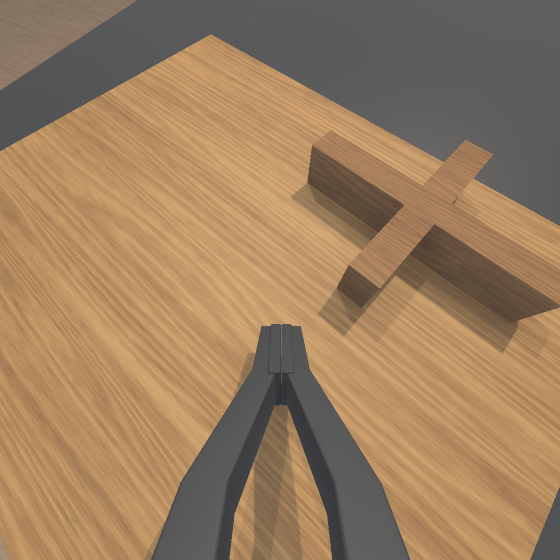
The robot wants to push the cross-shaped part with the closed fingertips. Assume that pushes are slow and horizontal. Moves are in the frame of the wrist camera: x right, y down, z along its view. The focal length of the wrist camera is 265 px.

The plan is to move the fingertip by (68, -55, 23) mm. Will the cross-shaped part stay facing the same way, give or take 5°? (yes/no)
yes
